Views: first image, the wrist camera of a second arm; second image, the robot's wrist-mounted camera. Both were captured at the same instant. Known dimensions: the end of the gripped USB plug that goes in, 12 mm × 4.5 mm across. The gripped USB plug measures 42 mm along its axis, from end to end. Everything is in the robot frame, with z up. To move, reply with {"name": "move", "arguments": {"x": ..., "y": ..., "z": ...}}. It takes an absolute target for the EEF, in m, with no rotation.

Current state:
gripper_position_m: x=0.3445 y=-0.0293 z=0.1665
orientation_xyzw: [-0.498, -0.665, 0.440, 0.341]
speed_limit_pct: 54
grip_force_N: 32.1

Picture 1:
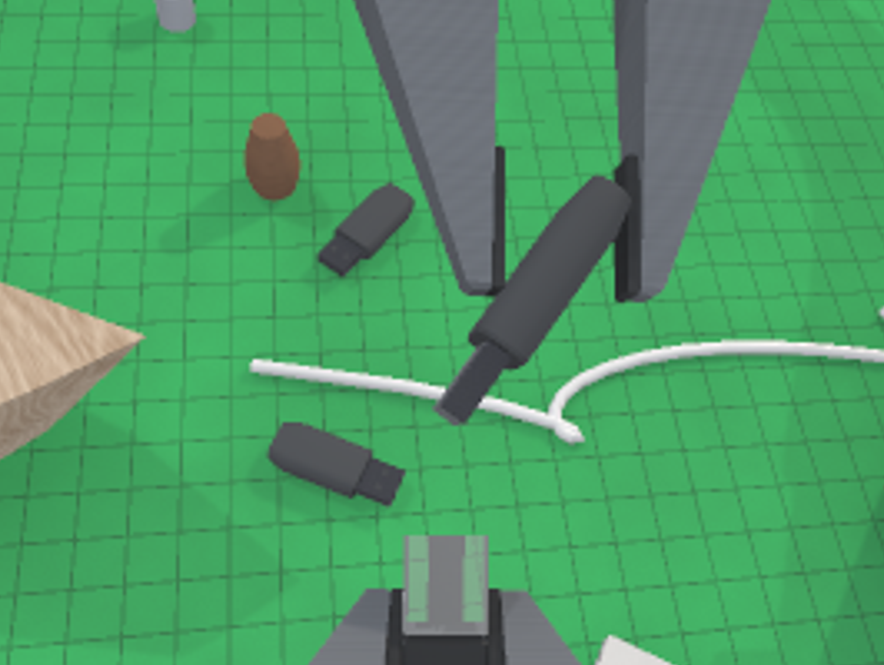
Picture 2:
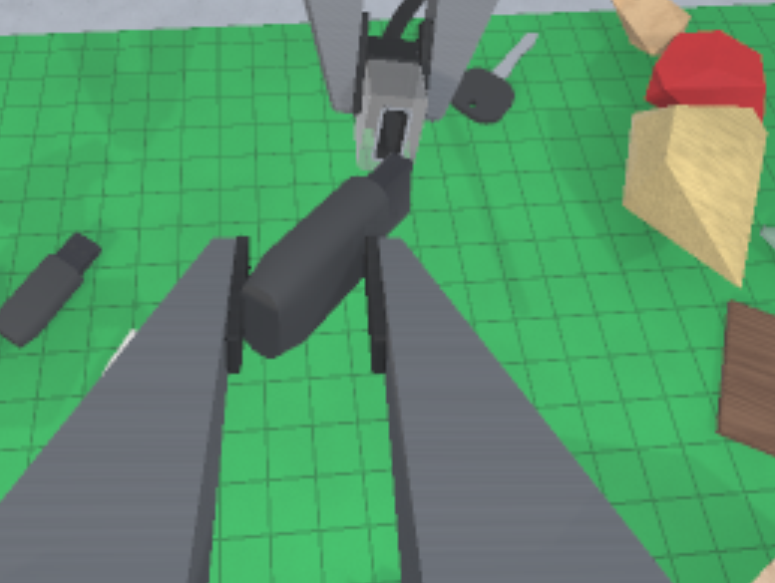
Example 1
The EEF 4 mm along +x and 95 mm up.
{"name": "move", "arguments": {"x": 0.3485, "y": -0.0293, "z": 0.2615}}
